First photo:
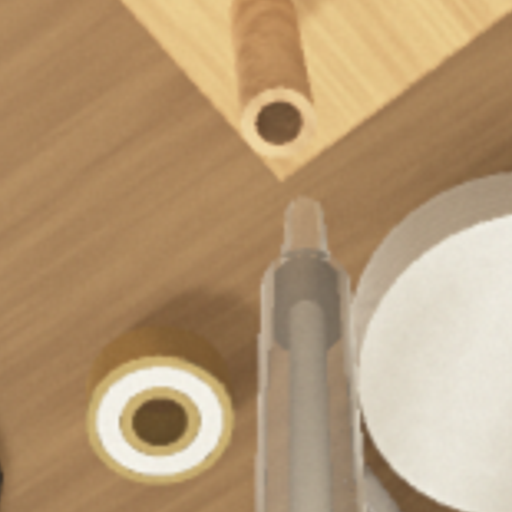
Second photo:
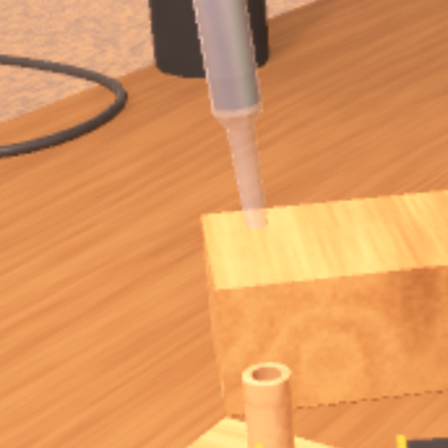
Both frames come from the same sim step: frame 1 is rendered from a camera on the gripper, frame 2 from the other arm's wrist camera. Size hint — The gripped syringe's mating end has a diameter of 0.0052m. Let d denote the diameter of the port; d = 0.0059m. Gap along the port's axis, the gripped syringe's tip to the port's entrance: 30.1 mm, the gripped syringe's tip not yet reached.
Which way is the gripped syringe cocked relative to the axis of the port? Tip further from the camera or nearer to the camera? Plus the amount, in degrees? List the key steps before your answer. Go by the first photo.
If it were straight, the gripped syringe would be seen about 26° from end-on
It's seen about 20° from end-on
Its tail end leans 26 - 20 = 6° nearer to the camera, so its tip points further from the camera
Final answer: further, 6°
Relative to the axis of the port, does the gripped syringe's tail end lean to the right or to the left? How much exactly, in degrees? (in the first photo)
left, 3°
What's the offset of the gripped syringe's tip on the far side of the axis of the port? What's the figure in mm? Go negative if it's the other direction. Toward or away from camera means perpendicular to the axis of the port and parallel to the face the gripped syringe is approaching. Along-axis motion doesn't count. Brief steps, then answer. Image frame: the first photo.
The first photo: tip at (304, 214), port at (279, 123)
The second photo: tip at (257, 225), port at (266, 374)
Let g be the gap along the axis, d the offset away from the first photo's camera, and s the offset to the right in the first photo
s ≈ 1.2 mm
In the first photo it looks 10.4 mm out along the axis: 0.4 g + 0.92 d = 10.4
In the second photo it looks 27.4 mm out along the axis: 0.88 g - 0.43 d + 0.2 s = 27.4
Solving: g = 30.0 mm, d = -1.7 mm
Final answer: -1.7
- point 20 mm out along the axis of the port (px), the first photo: (290, 191)
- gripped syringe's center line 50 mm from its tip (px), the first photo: (308, 408)
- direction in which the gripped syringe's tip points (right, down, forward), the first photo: [-0.03, -0.35, 0.93]
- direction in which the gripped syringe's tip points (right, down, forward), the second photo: [0.13, 0.93, 0.34]
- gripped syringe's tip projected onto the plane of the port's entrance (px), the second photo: (267, 368)
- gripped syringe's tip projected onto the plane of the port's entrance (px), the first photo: (286, 108)
